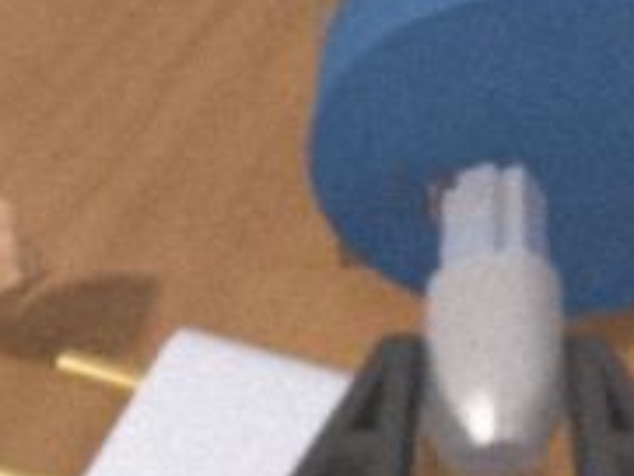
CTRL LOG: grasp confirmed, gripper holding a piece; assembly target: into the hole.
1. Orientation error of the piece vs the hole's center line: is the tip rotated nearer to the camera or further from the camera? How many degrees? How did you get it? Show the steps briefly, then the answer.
If it were straight, the piece would be seen about 48° from end-on
It's seen about 49° from end-on
Its rear end leans 49 - 48 = 1° further from the camera, so its tip points nearer to the camera
Answer: 1° nearer

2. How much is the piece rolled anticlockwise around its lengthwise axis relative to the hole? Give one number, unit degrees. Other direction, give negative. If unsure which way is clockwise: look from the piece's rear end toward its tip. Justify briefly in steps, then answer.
Across its tip, its midline runs from (455, 205) to (532, 179)
Matched to the hole, that would run from (450, 192) to (537, 192)
So it's rolled about 27° anticlockwise
Answer: +27

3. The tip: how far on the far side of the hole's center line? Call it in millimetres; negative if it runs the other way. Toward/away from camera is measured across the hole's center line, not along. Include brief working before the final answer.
Tip at (494, 192), hole at (475, 202)
Gap along the axis ≈ 6.7 mm
Pushed straight in, it lands at (494, 155)
Its miss has a component of 47.2 px nearer to the camera
Scale that way ≈ 4.91 px/mm
Offset = 47.2 / 4.91 = 9.6 mm
Answer: -9.6

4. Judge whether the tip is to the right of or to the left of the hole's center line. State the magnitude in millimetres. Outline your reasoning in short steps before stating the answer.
Tip at (494, 192), hole at (475, 202)
Gap along the axis ≈ 6.7 mm
Pushed straight in, it lands at (494, 155)
Its miss has a component of 18.6 px to the right
Scale that way ≈ 7.13 px/mm
Offset = 18.6 / 7.13 = 2.6 mm
Answer: 2.6 mm right
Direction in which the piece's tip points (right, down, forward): [0.00, -0.62, 0.79]
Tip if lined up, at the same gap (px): (474, 239)
